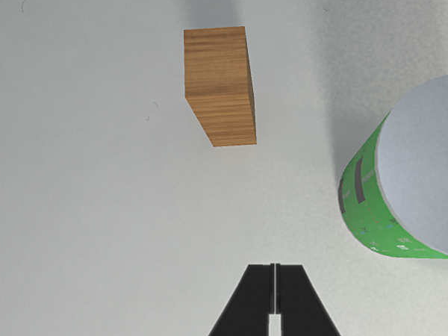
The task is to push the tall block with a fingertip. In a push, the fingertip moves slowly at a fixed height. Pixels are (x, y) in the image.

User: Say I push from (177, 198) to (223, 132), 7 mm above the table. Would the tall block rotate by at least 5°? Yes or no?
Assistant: No

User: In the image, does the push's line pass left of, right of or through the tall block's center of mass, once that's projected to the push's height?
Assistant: Through it

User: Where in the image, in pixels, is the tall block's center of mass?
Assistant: (226, 96)

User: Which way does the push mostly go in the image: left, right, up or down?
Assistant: up
